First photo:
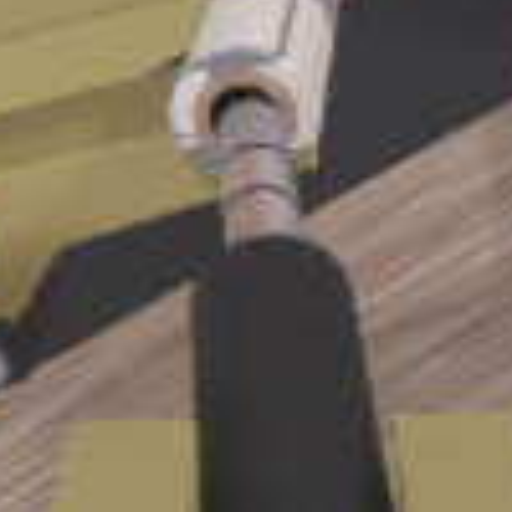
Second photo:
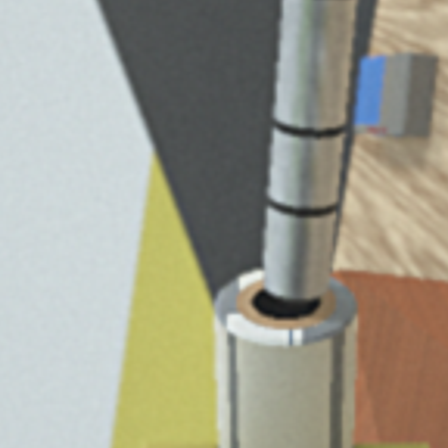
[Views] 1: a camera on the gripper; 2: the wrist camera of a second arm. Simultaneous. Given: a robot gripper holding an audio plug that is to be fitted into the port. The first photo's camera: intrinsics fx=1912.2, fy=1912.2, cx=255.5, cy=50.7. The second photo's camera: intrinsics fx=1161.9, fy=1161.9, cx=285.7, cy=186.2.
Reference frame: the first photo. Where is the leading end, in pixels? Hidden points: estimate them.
(252, 127)
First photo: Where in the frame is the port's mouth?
(244, 117)
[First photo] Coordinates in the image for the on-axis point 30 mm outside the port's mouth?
(205, 281)
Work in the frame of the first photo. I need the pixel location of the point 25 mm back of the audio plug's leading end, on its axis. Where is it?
(268, 271)
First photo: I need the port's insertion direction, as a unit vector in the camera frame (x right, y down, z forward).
[0.10, -0.39, 0.92]
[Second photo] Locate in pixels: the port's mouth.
(286, 302)
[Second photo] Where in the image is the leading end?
(294, 293)
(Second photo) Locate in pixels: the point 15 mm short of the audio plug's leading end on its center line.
(307, 144)
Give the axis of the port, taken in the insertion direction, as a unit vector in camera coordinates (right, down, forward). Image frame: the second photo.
[0.00, 0.90, 0.44]
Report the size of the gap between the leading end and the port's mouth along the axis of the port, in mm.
0.6
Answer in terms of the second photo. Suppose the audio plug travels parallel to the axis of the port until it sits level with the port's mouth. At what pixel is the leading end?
(294, 299)
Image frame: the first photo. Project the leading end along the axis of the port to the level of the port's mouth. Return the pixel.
(252, 124)
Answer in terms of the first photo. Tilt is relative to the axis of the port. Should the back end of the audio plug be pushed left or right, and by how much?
Left, 9°
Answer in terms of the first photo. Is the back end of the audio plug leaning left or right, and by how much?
Right, 9°
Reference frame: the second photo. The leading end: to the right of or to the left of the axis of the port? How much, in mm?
0.8 mm right
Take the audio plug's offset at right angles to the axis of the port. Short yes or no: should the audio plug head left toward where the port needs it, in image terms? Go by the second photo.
Yes
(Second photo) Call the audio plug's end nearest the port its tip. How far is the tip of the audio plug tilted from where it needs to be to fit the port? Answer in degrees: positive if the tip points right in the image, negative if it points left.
-4°
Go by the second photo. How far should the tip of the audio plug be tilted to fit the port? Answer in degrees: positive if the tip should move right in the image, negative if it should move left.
+4°
